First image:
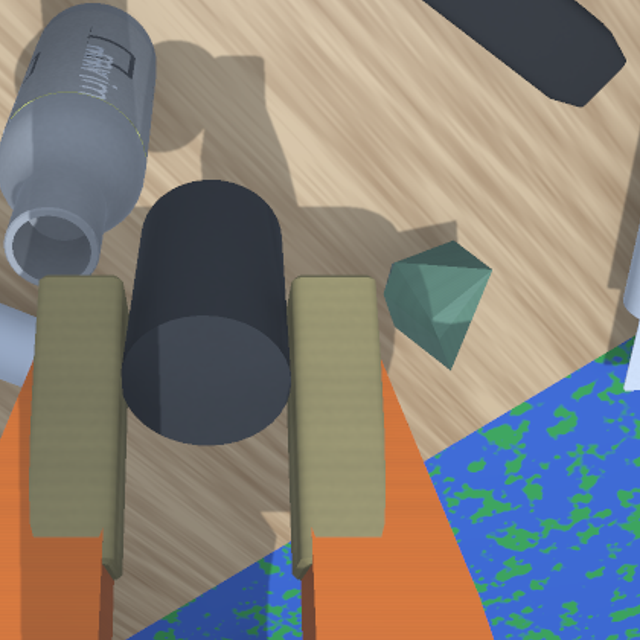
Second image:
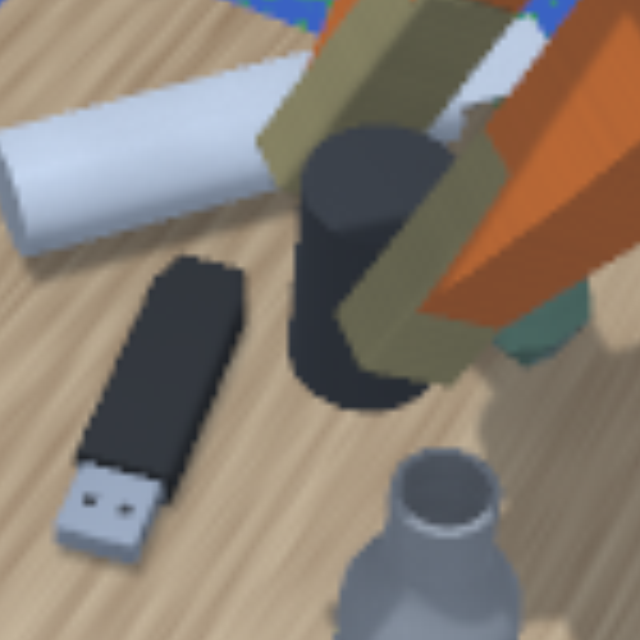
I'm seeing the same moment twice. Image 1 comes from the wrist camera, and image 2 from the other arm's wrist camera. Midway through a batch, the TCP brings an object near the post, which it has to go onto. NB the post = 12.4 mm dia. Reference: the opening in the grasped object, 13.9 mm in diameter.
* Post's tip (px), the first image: [51, 250]

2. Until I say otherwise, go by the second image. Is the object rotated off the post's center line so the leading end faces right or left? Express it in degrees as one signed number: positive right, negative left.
-2

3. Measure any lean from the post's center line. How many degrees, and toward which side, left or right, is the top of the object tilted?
2 degrees, right
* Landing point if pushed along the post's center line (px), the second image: [364, 357]
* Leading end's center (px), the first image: [211, 240]
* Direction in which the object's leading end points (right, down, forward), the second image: [-0.04, 0.68, 0.73]
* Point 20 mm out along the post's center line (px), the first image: [29, 343]

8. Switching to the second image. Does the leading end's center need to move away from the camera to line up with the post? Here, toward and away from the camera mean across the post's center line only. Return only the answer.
No
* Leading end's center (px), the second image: [365, 352]
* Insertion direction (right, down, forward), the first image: [0.00, -0.59, 0.81]
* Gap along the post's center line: 1.0 mm
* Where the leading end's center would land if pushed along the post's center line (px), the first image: [211, 236]
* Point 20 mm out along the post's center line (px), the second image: [460, 373]
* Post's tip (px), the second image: [445, 490]
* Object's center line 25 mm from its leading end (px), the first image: [206, 365]
